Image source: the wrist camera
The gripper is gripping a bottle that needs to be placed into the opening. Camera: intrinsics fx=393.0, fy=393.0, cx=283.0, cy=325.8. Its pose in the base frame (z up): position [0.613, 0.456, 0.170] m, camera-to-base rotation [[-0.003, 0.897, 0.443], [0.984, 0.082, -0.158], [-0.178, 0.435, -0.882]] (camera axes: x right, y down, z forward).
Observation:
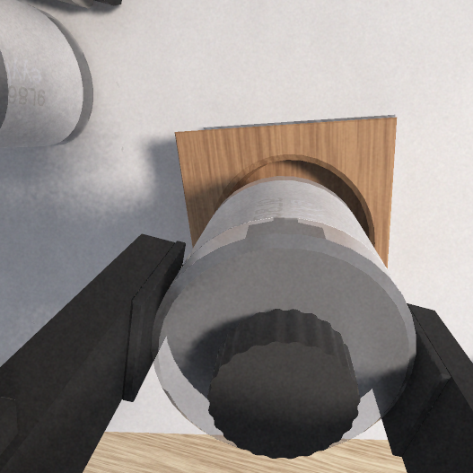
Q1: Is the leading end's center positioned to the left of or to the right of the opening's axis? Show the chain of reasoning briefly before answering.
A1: Leading end at (283, 258), opening at (290, 244)
Gap along the axis ≈ 19.5 mm
Pushed straight in, it lands at (292, 244)
Its miss has a component of 2.2 px right
Scale that way ≈ 2.46 px/mm
Offset = 2.2 / 2.46 = 0.9 mm
So: right
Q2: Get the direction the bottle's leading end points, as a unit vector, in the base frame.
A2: [-0.06, -0.18, -0.98]
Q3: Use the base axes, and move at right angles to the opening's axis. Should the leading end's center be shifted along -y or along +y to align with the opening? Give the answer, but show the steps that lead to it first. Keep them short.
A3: Move right ≈ -0.9 mm, along [0.00, 1.00, 0.00]
Move toward the bottom of the picture ≈ -0.1 mm, along [1.00, 0.00, 0.00]
y: -0.9 × 1.0 + -0.1 × 0.0 = -0.9 mm
So: -y
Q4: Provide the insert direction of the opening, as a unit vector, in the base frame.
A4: [0.00, 0.00, -1.00]
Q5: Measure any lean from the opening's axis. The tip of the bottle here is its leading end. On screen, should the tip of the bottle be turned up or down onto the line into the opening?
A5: down
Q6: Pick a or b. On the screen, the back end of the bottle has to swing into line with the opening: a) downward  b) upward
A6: b
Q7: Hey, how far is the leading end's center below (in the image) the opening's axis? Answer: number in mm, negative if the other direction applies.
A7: 0.1
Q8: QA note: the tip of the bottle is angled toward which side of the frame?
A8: Left
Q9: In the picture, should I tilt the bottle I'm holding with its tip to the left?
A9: No
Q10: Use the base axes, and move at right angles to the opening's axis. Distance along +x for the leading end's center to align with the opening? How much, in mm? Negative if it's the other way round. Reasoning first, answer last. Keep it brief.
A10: Move right ≈ -0.9 mm, along [0.00, 1.00, 0.00]
Move toward the bottom of the picture ≈ -0.1 mm, along [1.00, 0.00, 0.00]
x: -0.9 × 0.0 + -0.1 × 1.0 = -0.1 mm
So: -0.1
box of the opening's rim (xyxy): [215, 160, 369, 314]
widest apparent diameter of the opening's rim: 157 px
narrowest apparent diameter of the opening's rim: 151 px
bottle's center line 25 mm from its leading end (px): (283, 287)
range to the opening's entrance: 16.2 cm
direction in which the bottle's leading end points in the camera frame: [0.00, -0.50, 0.87]
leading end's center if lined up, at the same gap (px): (281, 258)
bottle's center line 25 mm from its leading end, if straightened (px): (268, 282)
